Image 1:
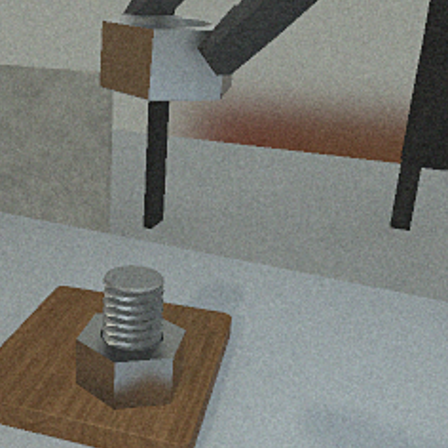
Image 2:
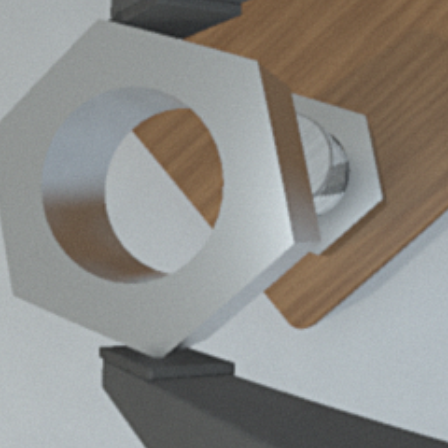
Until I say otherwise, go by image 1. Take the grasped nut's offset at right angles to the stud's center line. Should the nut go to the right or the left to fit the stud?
It should go to the left.
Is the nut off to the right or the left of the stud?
It's off to the right.
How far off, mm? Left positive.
-8.4 mm
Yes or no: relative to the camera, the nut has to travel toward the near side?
No
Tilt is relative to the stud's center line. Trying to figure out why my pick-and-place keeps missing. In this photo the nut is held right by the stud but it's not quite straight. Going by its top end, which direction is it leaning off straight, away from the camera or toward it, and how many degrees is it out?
Toward the camera, 3°
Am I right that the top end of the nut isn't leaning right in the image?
No
